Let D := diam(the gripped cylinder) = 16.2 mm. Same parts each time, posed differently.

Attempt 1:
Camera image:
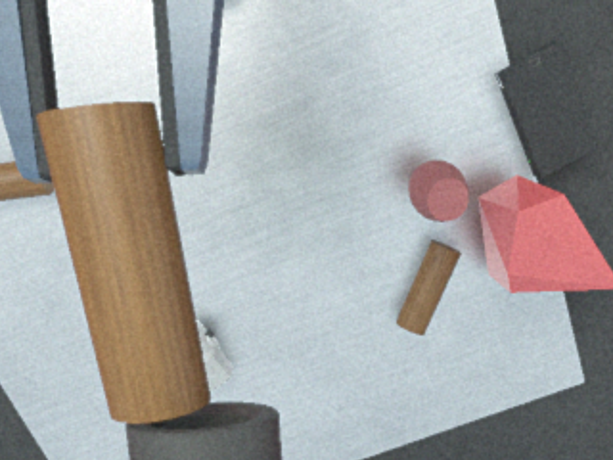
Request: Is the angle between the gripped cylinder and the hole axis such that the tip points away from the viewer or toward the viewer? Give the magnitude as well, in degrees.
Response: 5.3° away
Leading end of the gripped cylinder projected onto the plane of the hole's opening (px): [162, 417]

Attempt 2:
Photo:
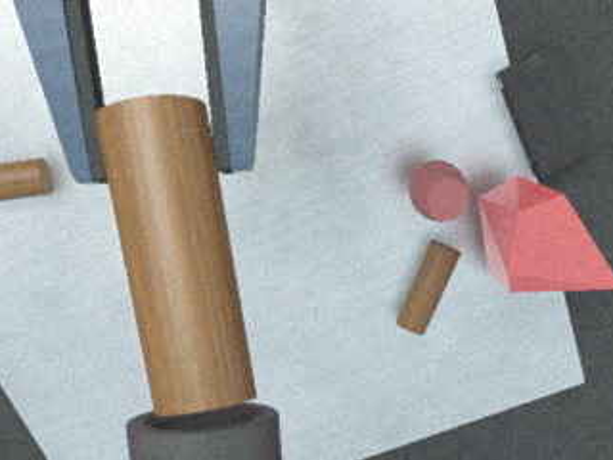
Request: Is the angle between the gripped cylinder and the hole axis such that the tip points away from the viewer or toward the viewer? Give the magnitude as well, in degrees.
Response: 5.1° toward
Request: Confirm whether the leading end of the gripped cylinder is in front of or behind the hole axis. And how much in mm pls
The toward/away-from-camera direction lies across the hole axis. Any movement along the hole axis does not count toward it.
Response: 2.9 mm in front
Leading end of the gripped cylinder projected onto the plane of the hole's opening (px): [207, 419]

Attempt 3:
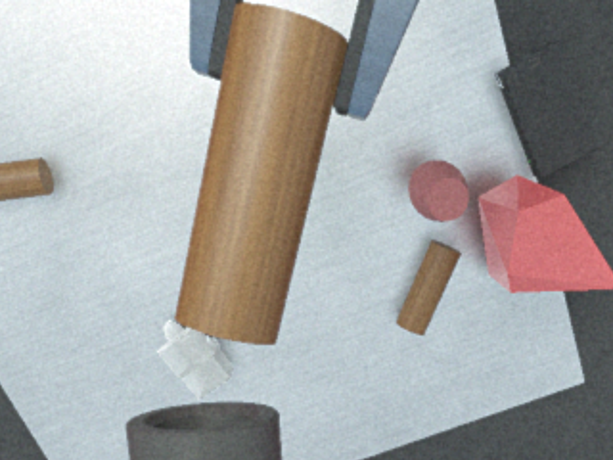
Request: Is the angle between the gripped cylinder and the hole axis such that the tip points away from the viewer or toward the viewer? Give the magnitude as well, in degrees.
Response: 5.4° away
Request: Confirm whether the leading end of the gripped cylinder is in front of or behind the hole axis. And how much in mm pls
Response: 1.1 mm in front
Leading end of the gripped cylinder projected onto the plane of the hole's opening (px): [233, 414]

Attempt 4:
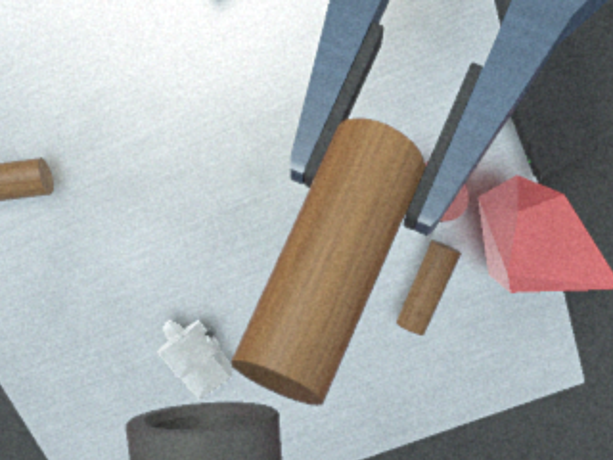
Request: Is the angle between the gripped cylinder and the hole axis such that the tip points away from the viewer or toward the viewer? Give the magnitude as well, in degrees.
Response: 20.7° toward
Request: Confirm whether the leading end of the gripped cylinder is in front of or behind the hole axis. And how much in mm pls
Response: 1.9 mm in front
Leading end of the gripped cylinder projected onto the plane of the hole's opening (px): [278, 412]

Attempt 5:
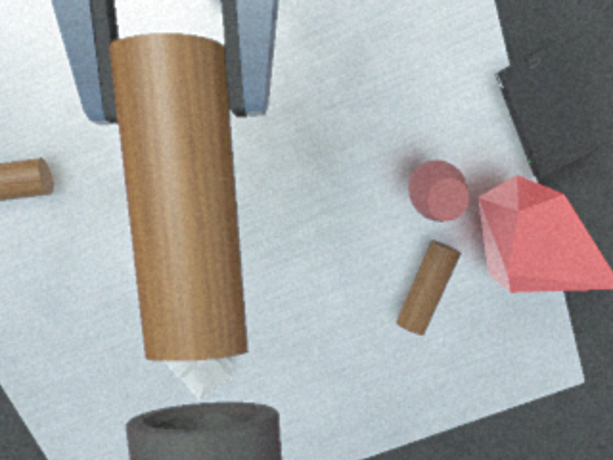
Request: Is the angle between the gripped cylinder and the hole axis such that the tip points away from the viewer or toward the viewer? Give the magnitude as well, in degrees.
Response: 0.0°
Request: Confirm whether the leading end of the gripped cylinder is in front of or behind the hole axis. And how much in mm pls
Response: 0.0 mm
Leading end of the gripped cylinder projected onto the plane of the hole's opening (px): [203, 415]

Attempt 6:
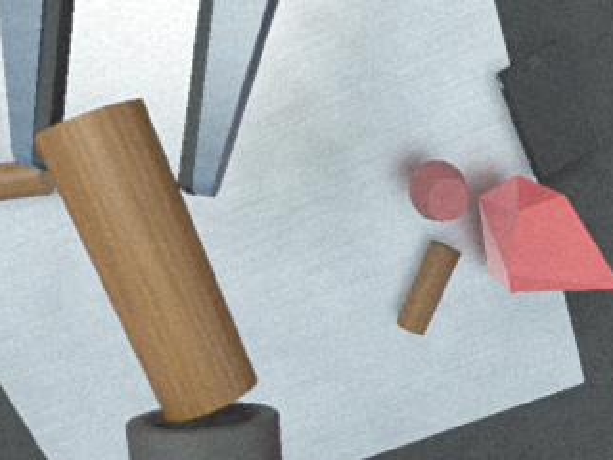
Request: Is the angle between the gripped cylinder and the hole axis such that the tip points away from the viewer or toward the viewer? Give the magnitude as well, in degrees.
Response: 5.3° away
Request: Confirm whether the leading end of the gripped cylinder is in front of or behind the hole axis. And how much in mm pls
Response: 1.0 mm behind
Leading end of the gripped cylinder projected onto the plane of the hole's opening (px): [213, 413]

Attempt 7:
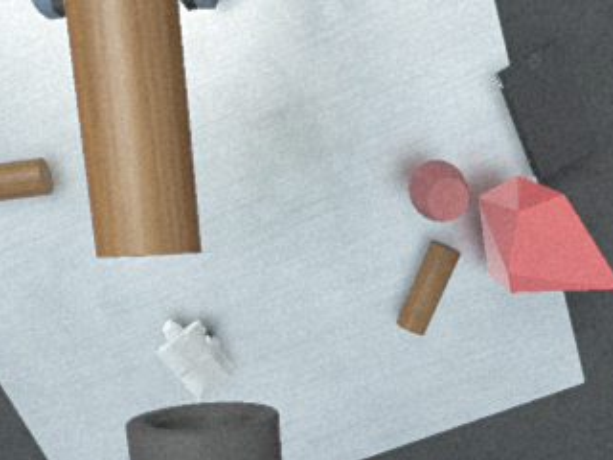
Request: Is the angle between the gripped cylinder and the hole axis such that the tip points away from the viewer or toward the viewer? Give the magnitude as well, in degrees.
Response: 0.0°
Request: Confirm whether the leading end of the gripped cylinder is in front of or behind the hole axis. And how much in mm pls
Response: 4.3 mm behind
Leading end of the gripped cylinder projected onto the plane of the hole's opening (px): [167, 413]

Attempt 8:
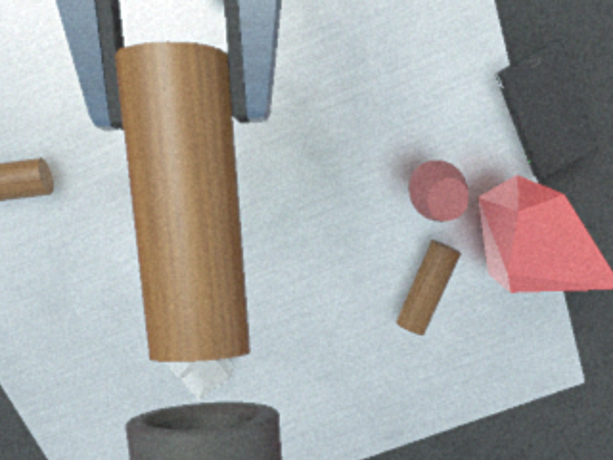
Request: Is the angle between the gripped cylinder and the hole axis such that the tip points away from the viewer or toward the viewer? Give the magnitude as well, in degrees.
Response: 0.3° toward
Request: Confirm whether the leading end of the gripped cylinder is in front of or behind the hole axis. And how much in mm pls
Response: 2.1 mm behind
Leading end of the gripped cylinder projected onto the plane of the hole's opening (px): [205, 413]
